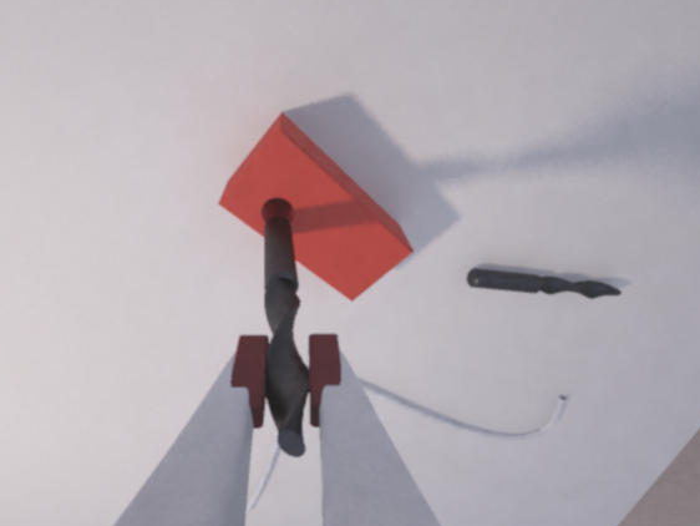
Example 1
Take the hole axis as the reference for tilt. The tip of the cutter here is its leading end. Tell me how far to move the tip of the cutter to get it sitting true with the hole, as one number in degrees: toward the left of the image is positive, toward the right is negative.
-3.6°

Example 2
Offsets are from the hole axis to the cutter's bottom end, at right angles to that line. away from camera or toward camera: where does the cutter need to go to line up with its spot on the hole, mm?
toward camera, 5.3 mm

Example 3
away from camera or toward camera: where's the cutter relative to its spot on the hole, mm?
away from camera, 5.3 mm
